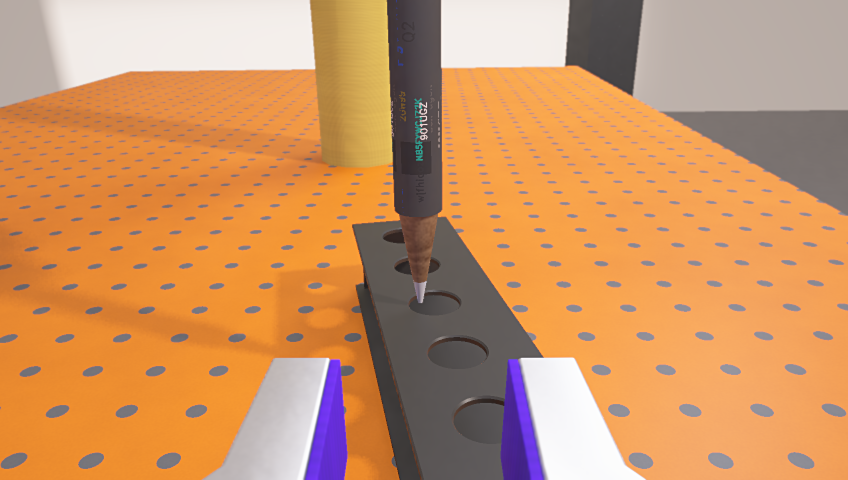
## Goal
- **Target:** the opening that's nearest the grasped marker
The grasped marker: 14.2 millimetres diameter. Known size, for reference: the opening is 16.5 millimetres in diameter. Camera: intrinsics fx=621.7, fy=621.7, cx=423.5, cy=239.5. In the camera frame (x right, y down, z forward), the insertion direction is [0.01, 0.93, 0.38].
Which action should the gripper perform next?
Move the grasped marker 4.4 mm right and 2.6 mm away from the camera. Then push it straight in.

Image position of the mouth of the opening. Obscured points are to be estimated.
(434, 302)

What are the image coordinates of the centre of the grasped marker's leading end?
(420, 302)

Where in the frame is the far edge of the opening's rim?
(433, 290)

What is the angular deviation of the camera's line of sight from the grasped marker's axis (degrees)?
62°

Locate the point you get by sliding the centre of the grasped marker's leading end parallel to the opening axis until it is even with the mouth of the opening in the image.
(420, 306)

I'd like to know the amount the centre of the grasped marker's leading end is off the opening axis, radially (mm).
5.1 mm
